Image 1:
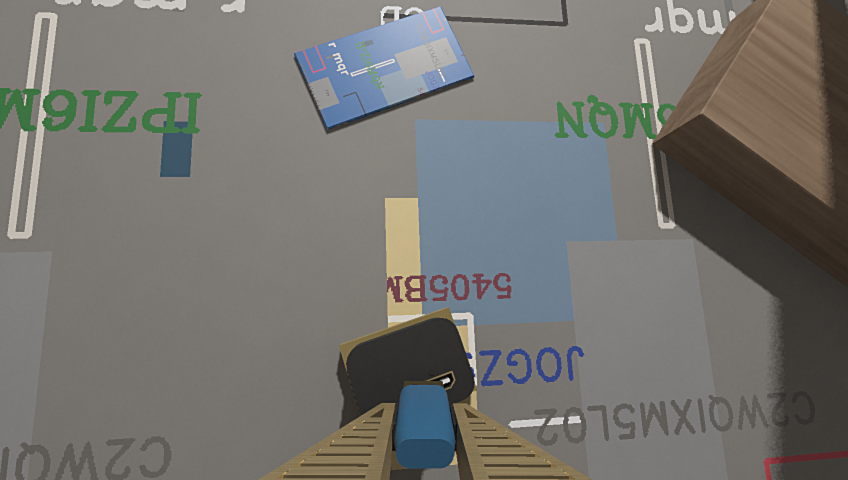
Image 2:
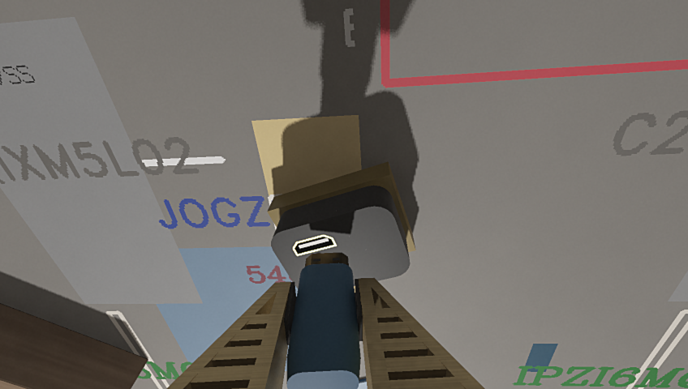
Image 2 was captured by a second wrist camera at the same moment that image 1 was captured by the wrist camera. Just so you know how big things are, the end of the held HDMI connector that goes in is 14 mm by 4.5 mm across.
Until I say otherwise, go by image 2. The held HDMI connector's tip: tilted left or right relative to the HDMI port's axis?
left
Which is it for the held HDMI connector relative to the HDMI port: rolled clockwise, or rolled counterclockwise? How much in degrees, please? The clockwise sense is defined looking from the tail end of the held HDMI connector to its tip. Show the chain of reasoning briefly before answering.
Across its tip, its midline runs from (306, 259) to (348, 257)
Matched to the HDMI port, that would run from (307, 264) to (346, 251)
So it's rolled about 19° clockwise
=> clockwise, 19°
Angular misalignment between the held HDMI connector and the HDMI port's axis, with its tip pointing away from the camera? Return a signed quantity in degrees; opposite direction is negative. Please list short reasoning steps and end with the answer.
If it were straight, the held HDMI connector would be seen about 43° from end-on
It's seen about 32° from end-on
Its tail end leans 43 - 32 = 11° toward the camera, so its tip points away from the camera
=> 11
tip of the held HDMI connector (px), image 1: (423, 386)
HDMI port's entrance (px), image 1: (436, 385)
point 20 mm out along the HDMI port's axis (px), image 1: (444, 395)
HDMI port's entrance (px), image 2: (313, 244)
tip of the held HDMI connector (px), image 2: (327, 258)
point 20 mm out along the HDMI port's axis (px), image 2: (303, 288)
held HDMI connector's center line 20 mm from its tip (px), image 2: (325, 297)
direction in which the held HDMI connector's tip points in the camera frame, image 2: [-0.03, -0.38, 0.93]
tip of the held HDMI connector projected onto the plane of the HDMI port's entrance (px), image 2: (329, 246)
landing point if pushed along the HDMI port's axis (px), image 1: (421, 383)
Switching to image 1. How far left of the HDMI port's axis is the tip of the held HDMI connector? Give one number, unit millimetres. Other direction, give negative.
5.6
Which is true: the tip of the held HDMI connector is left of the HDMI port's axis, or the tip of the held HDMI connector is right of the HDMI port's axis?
left
